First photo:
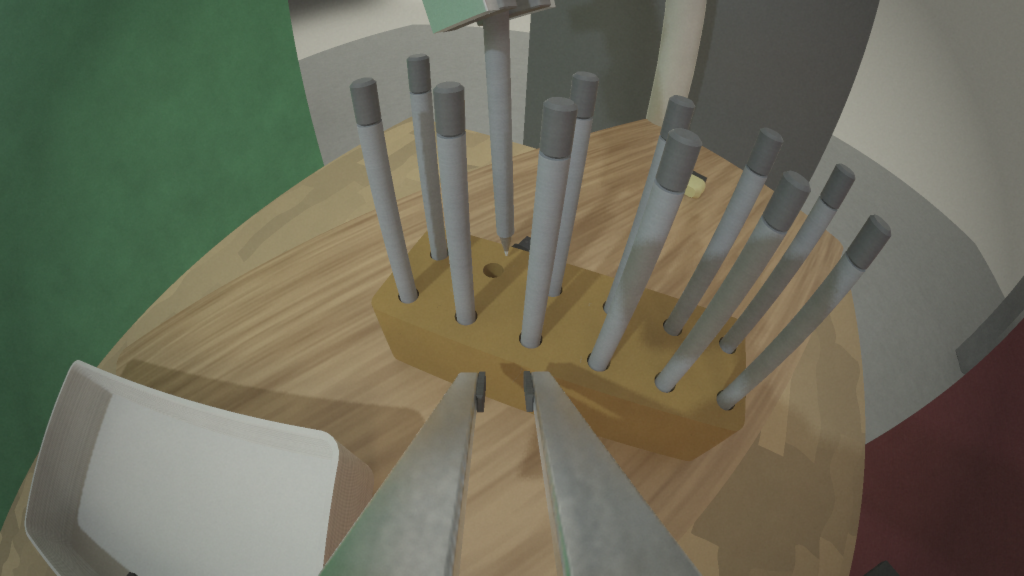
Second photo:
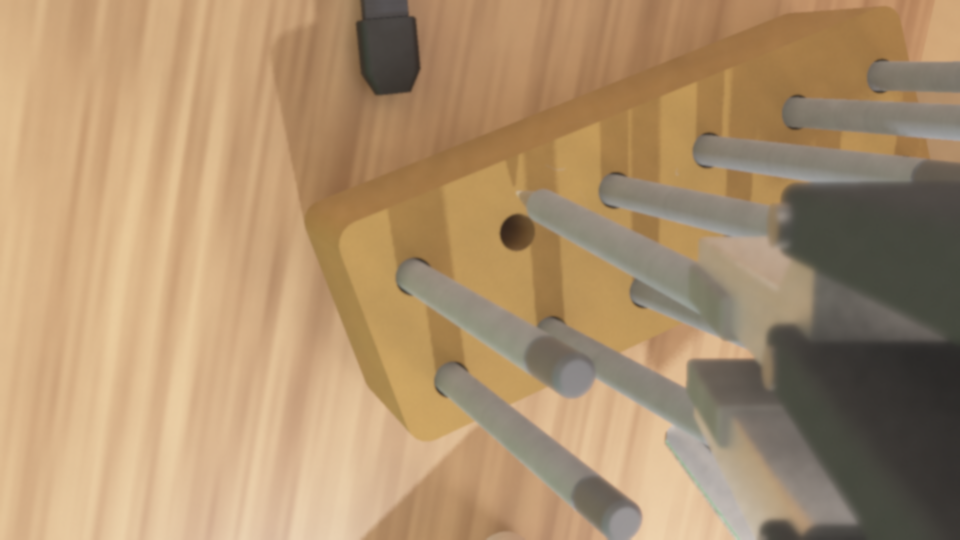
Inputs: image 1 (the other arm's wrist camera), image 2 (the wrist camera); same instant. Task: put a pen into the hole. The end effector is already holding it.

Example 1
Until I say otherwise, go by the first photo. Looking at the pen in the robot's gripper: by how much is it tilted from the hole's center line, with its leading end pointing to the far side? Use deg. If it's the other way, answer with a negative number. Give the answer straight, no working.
4
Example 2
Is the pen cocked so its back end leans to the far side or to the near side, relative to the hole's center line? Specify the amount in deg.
near side, 4°
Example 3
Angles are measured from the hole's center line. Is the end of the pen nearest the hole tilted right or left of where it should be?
right
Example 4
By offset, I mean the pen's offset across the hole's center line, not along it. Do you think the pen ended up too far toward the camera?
No
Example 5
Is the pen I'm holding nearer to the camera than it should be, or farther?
It's farther than it should be.
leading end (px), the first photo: [506, 255]
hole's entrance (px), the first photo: [493, 270]
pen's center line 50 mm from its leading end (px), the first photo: [502, 167]
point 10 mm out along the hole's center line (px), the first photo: [493, 254]
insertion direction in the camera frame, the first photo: [-0.04, 0.65, 0.76]
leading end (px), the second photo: [517, 192]
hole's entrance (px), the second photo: [517, 232]
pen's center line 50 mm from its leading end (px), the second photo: [606, 239]
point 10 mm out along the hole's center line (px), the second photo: [532, 238]
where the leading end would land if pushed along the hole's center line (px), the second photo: [514, 192]
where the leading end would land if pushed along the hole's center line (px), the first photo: [506, 258]
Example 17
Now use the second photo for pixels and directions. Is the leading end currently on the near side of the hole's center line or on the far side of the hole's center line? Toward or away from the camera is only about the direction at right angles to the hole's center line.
near side
